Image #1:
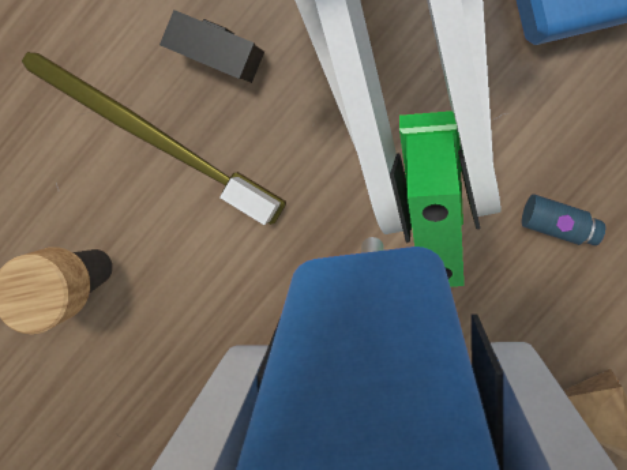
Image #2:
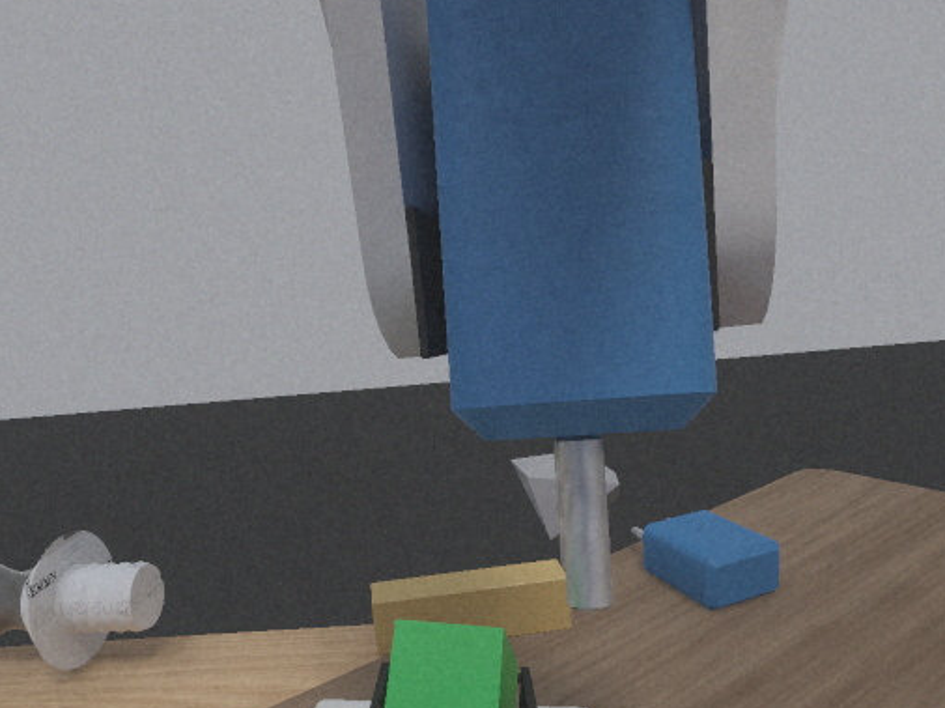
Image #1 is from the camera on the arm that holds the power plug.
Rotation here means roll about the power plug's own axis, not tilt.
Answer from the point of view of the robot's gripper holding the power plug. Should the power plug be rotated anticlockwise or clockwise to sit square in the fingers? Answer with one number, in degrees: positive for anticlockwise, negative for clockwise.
-7
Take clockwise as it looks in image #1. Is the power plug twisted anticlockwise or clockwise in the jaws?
Anticlockwise
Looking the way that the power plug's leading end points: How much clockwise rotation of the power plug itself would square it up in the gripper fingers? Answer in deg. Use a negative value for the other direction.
7
